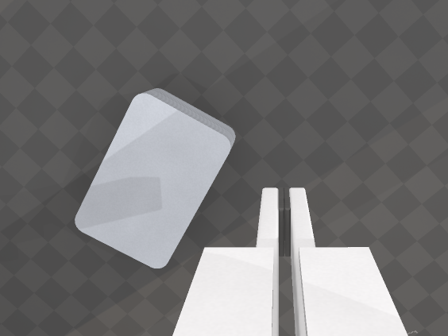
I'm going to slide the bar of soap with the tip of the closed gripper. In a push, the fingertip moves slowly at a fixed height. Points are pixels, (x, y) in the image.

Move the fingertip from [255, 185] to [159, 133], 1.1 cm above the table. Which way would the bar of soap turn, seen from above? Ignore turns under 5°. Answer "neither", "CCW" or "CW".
CCW
